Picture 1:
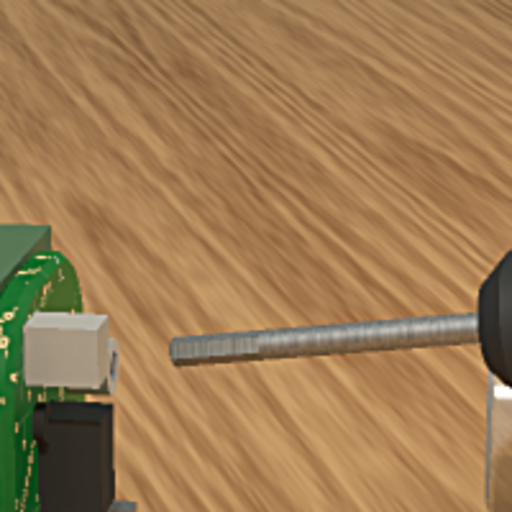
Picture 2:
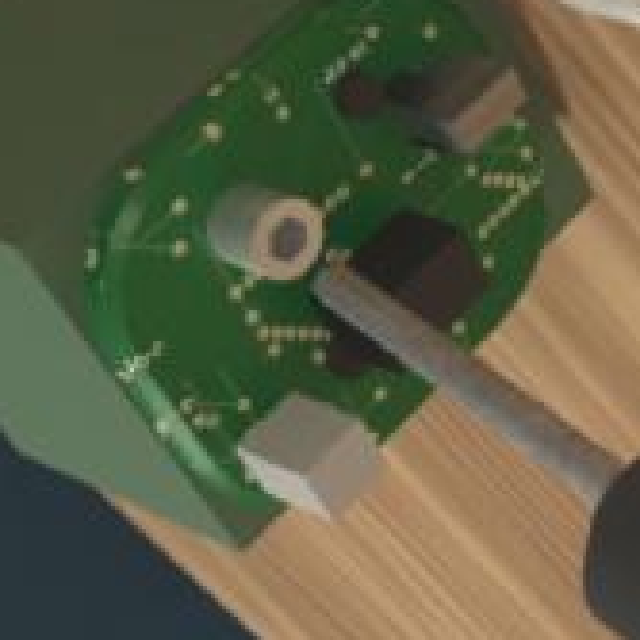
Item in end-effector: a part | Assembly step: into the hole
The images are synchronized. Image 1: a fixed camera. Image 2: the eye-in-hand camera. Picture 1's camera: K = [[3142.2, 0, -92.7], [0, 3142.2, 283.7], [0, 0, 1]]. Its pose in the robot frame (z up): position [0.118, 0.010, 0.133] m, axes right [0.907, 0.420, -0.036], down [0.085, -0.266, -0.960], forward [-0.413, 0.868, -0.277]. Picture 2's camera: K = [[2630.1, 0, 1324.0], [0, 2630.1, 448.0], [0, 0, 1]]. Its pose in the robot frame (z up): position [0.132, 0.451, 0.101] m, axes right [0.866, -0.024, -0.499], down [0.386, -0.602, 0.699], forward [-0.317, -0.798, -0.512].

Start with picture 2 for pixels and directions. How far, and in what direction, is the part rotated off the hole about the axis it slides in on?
18.3 degrees clockwise

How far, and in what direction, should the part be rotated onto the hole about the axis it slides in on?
18.3 degrees counterclockwise

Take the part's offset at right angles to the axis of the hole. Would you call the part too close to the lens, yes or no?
Yes

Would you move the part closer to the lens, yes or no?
No

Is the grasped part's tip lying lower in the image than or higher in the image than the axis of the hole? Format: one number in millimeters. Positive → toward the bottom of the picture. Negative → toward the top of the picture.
+1.7

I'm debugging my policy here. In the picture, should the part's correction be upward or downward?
Upward
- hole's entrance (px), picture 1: [113, 367]
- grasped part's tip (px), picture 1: [173, 352]
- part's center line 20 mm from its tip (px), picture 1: [354, 337]
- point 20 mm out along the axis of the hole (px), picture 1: [299, 376]
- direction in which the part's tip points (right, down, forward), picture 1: [-0.91, 0.08, 0.41]
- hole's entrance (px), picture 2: [288, 239]
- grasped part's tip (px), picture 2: [330, 280]
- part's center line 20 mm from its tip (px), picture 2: [509, 409]
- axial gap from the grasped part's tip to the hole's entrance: 6.5 mm
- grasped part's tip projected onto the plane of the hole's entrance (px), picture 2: [268, 257]
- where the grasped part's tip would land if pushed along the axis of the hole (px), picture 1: [113, 349]
